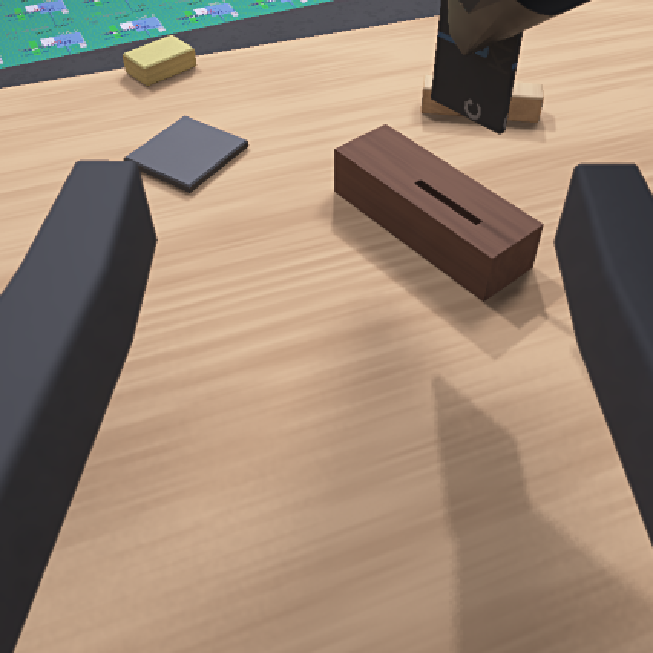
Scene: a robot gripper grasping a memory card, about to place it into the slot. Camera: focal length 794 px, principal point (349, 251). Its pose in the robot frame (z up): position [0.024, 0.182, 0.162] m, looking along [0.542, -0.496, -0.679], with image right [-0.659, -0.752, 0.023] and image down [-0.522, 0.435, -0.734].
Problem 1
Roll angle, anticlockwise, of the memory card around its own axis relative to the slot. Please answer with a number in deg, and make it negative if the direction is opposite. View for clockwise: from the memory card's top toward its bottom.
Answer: 2
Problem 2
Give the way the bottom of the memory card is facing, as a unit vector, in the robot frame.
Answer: [-0.03, 0.03, -1.00]
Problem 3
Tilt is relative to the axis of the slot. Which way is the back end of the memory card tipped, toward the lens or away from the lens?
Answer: Away from the lens
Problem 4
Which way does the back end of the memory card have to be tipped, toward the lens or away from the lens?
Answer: Toward the lens
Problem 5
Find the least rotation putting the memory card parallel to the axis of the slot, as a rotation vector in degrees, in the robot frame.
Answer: [-2, -1, 0]
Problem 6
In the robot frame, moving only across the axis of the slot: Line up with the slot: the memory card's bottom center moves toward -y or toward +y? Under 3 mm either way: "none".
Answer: none
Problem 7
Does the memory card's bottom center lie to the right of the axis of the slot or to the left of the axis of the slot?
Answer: right
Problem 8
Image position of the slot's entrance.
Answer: (447, 201)
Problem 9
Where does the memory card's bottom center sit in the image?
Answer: (466, 115)
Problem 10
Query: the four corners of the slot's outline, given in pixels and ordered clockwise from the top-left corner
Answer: (413, 183), (420, 179), (483, 221), (476, 225)
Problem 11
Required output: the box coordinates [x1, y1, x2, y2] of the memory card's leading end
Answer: [430, 96, 505, 135]
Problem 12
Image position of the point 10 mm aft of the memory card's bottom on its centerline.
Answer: (471, 81)
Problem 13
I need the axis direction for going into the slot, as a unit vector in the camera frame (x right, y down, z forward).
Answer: [-0.02, 0.73, 0.68]
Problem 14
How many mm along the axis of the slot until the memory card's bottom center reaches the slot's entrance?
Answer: 30 mm
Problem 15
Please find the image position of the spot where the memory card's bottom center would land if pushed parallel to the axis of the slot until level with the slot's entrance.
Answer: (453, 203)
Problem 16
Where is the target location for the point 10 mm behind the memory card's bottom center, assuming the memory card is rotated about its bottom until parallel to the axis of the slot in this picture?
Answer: (471, 82)
